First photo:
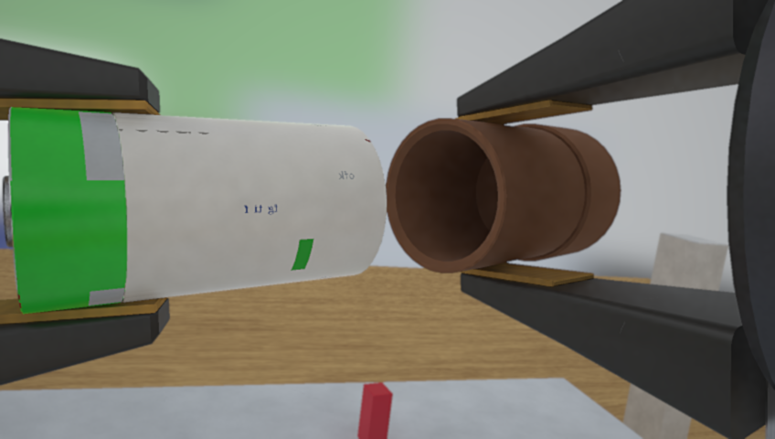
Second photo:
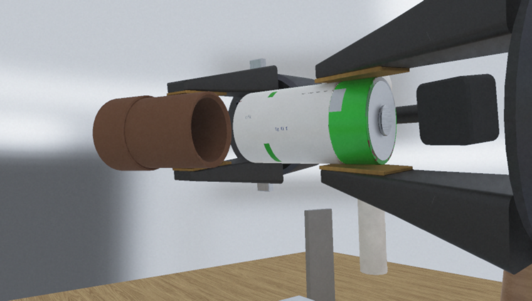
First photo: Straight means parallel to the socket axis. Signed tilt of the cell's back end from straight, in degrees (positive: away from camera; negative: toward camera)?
+12°

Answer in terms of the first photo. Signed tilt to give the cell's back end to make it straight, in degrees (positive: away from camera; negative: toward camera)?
-12°

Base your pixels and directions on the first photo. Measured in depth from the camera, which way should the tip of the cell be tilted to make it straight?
Away from the camera

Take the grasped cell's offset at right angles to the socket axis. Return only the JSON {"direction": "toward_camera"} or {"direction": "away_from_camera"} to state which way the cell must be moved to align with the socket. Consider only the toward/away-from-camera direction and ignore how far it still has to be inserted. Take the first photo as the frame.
{"direction": "toward_camera"}

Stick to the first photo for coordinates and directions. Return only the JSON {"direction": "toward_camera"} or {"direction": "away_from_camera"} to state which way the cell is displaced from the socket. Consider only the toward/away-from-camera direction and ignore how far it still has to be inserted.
{"direction": "away_from_camera"}
